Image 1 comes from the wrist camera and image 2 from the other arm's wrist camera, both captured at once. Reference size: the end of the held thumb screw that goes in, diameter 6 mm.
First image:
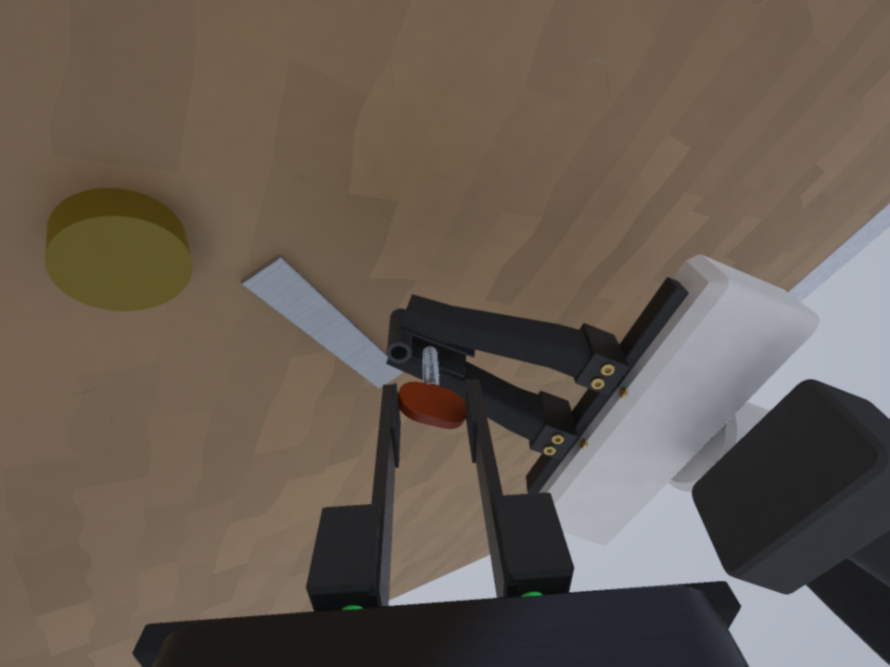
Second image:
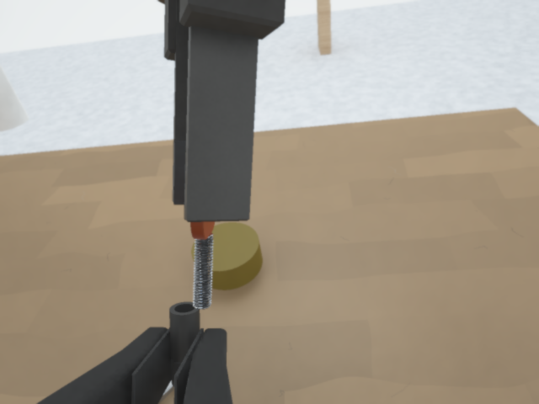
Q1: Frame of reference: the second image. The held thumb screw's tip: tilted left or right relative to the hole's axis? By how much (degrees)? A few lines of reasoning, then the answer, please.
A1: Tip at x=202, y=305
20 mm back along its center line: x=203, y=246
If it were straight, that would be at x=201, y=246
The difference has a component of 2.7 px right
At about 3.2 px/mm, that's 2.7 / 3.2 = 0.8 mm
Its tail end leans asin(0.8 / 20) = 2° that way, so its tip points left
Answer: 2 degrees left

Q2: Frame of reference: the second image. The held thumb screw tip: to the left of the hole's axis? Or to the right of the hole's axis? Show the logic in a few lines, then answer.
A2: Tip at x=202, y=305, hole at x=184, y=308
Gap along the axis ≈ 6.1 mm
Pushed straight in, it lands at x=202, y=323
Its miss has a component of 17.5 px right
Scale that way ≈ 2.98 px/mm
Offset = 17.5 / 2.98 = 5.9 mm
Answer: right

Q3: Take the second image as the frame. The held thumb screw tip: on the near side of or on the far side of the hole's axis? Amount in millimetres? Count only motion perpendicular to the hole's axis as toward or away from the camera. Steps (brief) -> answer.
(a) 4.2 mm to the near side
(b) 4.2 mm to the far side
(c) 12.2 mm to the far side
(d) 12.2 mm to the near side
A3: The second image: tip at x=202, y=305, hole at x=184, y=308
The first image: tip at x=429, y=352, hole at x=399, y=352
Let g be the gap along the axis, d the offset away from the second image's camera, and s the offset to the right in the second image
s ≈ 5.9 mm
In the second image it looks 0.3 mm out along the axis: 0.91 g + 0.42 d - 0.01 s = 0.3
In the first image it looks 12.4 mm across the axis (right is positive): -1.0 d + 0.03 s = 12.4
Solving: g = 6.0 mm, d = -12.2 mm
Answer: d

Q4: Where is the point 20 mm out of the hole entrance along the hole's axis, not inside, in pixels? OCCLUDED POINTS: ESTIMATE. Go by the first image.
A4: x=397, y=383

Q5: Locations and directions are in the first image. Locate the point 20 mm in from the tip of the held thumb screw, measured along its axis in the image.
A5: x=431, y=382

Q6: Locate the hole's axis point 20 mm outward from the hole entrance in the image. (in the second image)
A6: x=183, y=254

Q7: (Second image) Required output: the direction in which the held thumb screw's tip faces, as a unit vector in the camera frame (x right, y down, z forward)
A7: [-0.06, 0.99, 0.15]

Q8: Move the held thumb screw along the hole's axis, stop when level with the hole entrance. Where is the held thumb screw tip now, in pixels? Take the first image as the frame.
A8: x=429, y=343
